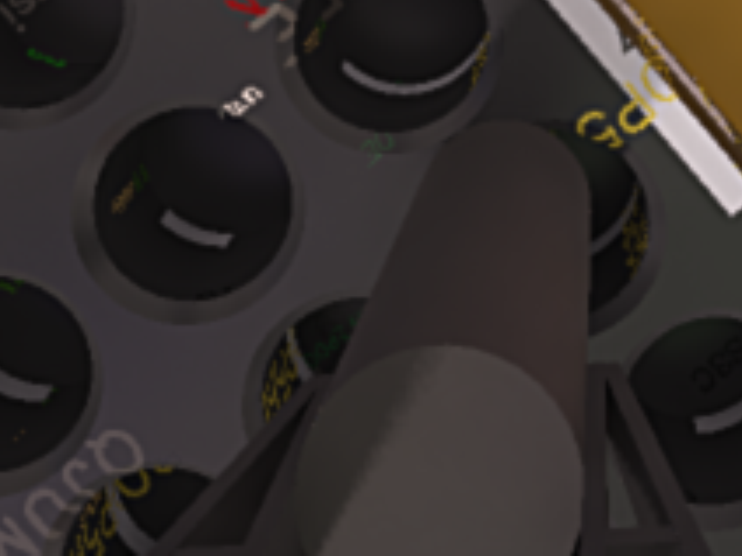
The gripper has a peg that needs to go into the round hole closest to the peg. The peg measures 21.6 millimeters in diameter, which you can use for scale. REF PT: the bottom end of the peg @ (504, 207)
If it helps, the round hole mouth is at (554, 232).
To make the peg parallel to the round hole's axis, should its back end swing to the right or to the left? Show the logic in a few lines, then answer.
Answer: Leading end at (504, 207)
50 mm back along its center line: (458, 409)
If it were straight, that would be at (488, 444)
The difference has a component of 30.9 px to the left
At about 11.93 px/mm, that's 30.9 / 11.93 = 2.6 mm
Its back end leans asin(2.6 / 50) = 3° that way, so its leading end points to the right
Final answer: Right
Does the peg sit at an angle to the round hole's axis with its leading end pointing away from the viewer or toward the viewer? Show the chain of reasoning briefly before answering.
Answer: If it were straight, the peg would be seen about 22° from end-on
It's seen about 19° from end-on
Its back end leans 22 - 19 = 3° toward the viewer, so its leading end points away from the viewer
Final answer: Away
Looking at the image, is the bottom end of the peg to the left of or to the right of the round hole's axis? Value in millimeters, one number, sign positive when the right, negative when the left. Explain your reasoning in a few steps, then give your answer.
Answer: Leading end at (504, 207), round hole at (554, 232)
Gap along the axis ≈ 3.3 mm
Pushed straight in, it lands at (504, 197)
Its miss has a component of 50.6 px to the left
Scale that way ≈ 7.88 px/mm
Offset = 50.6 / 7.88 = 6.4 mm
Final answer: -6.4
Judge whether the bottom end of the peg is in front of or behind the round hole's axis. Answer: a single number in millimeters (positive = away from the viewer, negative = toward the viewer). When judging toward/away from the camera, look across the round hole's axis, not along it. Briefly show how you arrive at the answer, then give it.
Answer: Leading end at (504, 207), round hole at (554, 232)
Gap along the axis ≈ 3.3 mm
Pushed straight in, it lands at (504, 197)
Its miss has a component of 35.7 px toward the viewer
Scale that way ≈ 7.83 px/mm
Offset = 35.7 / 7.83 = 4.6 mm
Final answer: -4.6
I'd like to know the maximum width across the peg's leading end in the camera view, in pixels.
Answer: 176 px
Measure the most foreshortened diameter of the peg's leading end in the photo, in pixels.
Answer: 171 px
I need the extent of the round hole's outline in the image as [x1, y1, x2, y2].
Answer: [457, 135, 651, 328]
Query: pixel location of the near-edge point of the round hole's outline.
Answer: (556, 135)
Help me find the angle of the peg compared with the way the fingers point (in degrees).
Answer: 5°
